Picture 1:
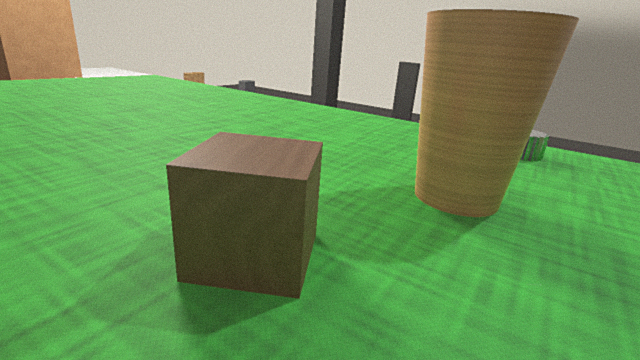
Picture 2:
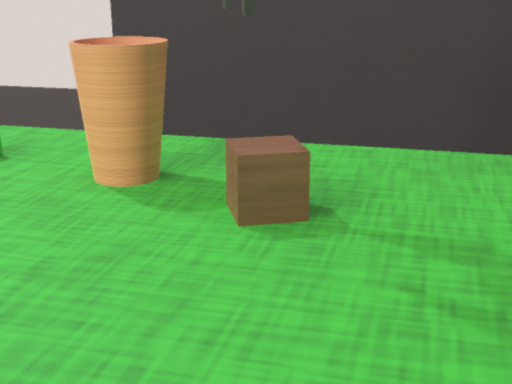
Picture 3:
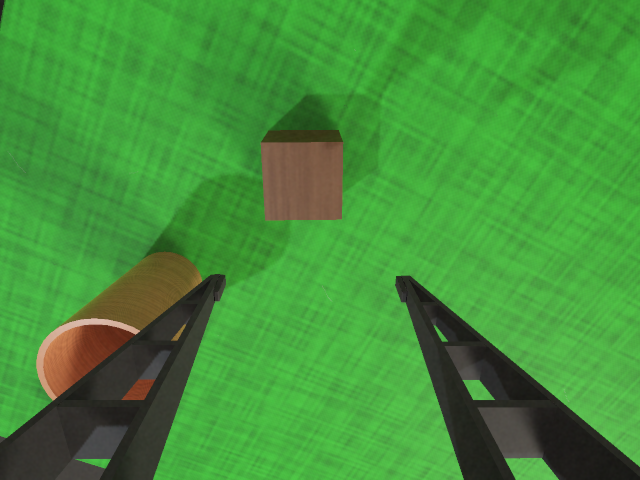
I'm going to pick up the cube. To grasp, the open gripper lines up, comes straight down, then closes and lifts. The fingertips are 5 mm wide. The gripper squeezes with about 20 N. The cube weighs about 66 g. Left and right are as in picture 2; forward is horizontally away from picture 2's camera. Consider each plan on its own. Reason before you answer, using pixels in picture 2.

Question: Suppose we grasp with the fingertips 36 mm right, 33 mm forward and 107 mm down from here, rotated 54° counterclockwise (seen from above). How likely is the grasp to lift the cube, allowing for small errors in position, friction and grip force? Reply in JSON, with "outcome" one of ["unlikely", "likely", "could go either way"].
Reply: Open fingertips: [244, 158] and [339, 170]
Their height above the table: 28 mm
Way in: clear.
The fingers overlap it by 20 mm from their tips.
They meet a corner or a slope.
That's too steep for friction to hold.
Answer: {"outcome": "unlikely"}

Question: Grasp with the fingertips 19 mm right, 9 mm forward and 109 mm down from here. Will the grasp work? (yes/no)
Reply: Open fingertips: [257, 162] and [278, 192]
Their height above the table: 26 mm
Way in: clear.
The fingers overlap it by 22 mm from their tips.
Width at the pads: 47 mm
Once gripped, the pads press on it head-on.
Weight: about 66 g
Center of mass: [266, 179], 2 mm horizontally from the middle of where it's gripped
The pads can hold that.
Answer: yes

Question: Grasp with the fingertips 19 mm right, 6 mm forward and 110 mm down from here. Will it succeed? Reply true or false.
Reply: Open fingertips: [256, 165] and [278, 196]
Their height above the table: 24 mm
Way in: clear.
The fingers overlap it by 23 mm from their tips.
Width at the pads: 47 mm
Once gripped, the pads press on it head-on.
Weight: about 66 g
Center of mass: [266, 179], 1 mm horizontally from the middle of where it's gripped
The pads can hold that.
Answer: true

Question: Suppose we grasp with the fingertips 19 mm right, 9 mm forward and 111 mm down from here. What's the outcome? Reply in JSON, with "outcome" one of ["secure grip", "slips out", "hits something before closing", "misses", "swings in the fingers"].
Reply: Open fingertips: [256, 164] and [278, 195]
Their height above the table: 24 mm
Way in: clear.
The fingers overlap it by 24 mm from their tips.
Width at the pads: 47 mm
Once gripped, the pads press on it head-on.
Weight: about 66 g
Center of mass: [266, 179], 2 mm horizontally from the middle of where it's gripped
The pads can hold that.
Answer: {"outcome": "secure grip"}

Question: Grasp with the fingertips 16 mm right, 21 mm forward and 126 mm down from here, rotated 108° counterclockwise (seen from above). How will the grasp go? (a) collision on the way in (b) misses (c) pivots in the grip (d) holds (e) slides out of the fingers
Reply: Open fingertips: [215, 203] and [305, 187]
Their height above the table: 8 mm
Way in: clear.
The fingers overlap it by 39 mm from their tips.
Width at the pads: 51 mm
Once gripped, the pads press on it about 15° from head-on.
Weight: about 66 g
Center of mass: [266, 179], 12 mm horizontally from the middle of where it's gripped
The pads can hold that.
Answer: d
